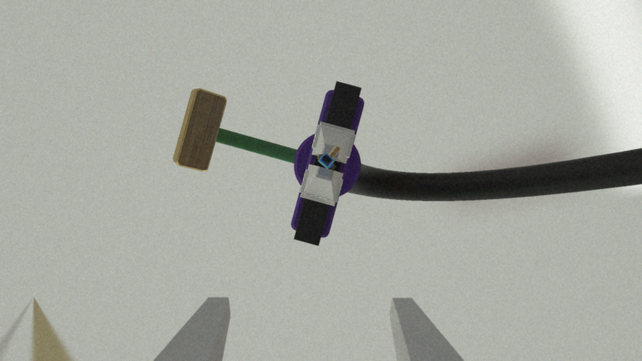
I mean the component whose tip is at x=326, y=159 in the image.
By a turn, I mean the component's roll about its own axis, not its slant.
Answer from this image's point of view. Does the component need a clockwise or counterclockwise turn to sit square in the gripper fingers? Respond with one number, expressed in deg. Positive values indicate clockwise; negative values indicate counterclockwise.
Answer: -25

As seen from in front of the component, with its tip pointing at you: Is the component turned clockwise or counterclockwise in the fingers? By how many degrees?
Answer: Clockwise, 25°
